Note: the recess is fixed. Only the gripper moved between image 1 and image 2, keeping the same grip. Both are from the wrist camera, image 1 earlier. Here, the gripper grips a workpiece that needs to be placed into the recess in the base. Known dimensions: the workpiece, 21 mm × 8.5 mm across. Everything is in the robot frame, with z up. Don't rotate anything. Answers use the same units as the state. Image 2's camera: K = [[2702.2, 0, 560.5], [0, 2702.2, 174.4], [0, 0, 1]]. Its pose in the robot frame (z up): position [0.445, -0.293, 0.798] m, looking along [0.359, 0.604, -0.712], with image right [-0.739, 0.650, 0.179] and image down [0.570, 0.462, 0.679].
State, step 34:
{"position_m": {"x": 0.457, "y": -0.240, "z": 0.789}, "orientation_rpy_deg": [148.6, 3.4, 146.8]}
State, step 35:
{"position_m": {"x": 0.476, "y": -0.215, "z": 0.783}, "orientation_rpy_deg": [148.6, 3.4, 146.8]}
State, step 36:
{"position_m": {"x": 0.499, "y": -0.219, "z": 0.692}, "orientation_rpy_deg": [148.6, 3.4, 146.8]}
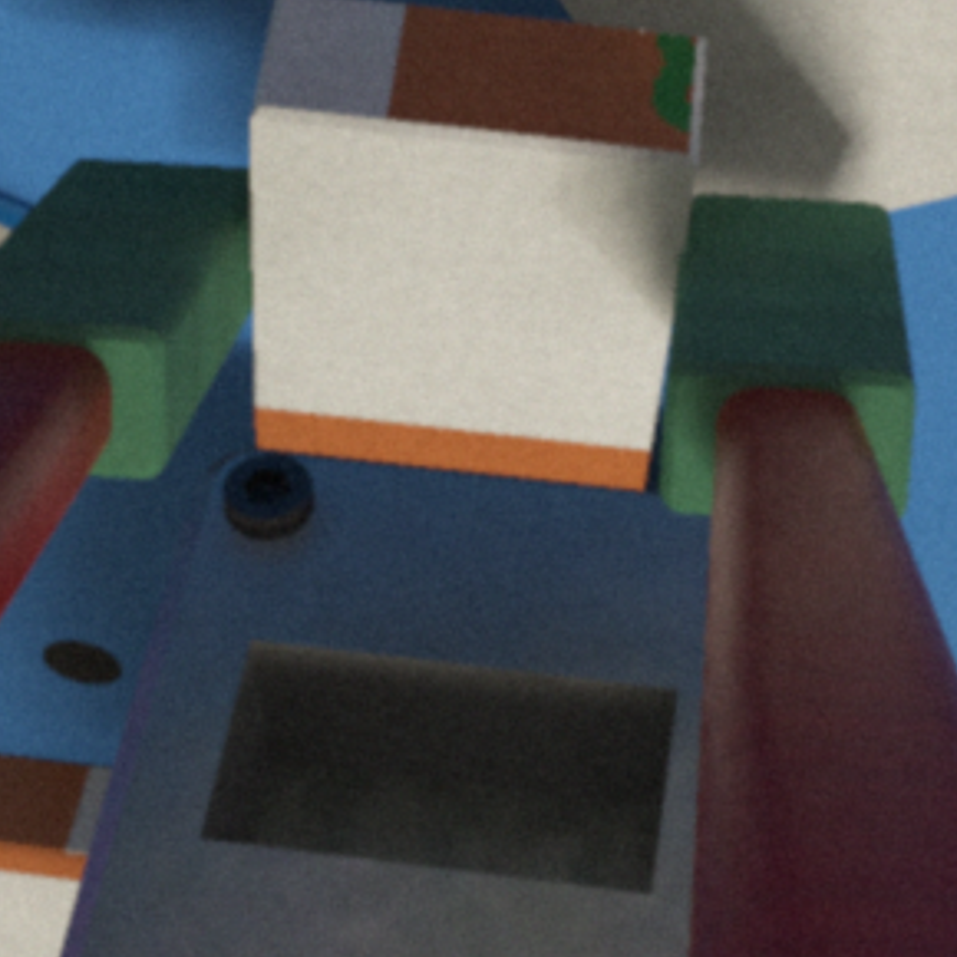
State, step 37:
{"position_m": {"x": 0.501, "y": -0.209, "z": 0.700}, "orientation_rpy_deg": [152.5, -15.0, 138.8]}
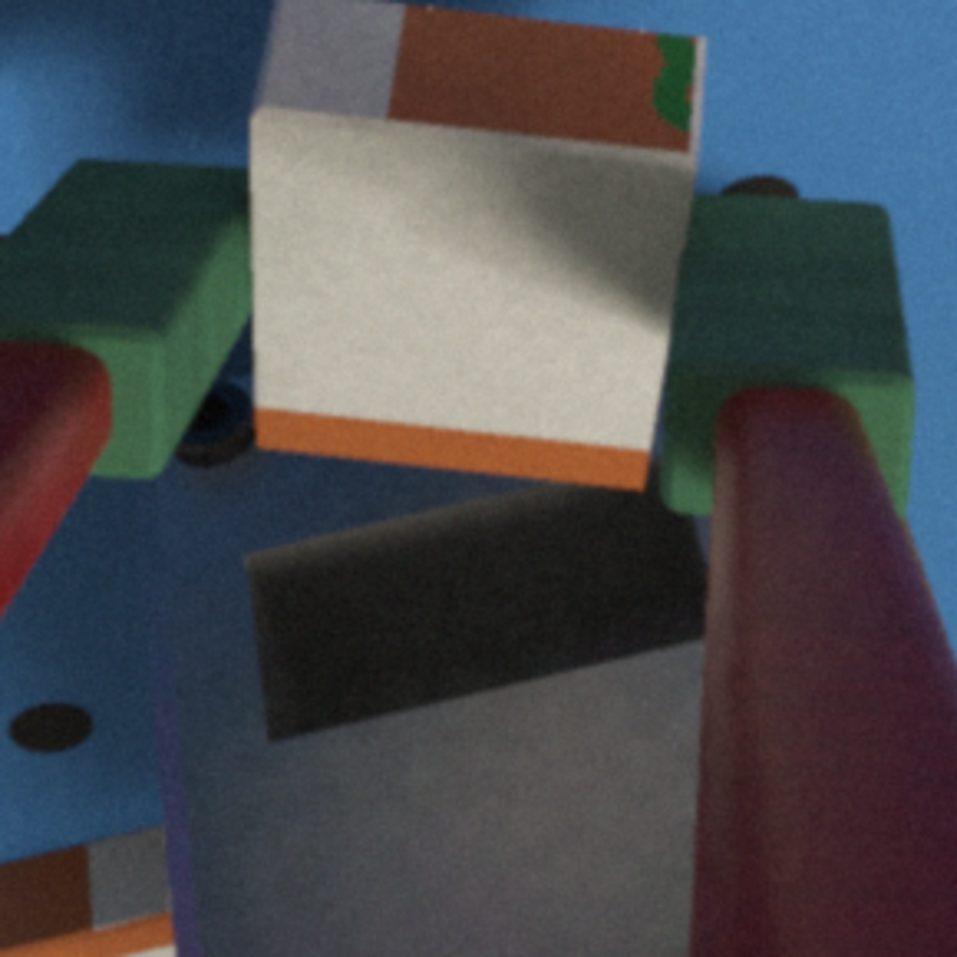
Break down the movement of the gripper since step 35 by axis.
{"x": 0.025, "y": 0.006, "z": -0.083}
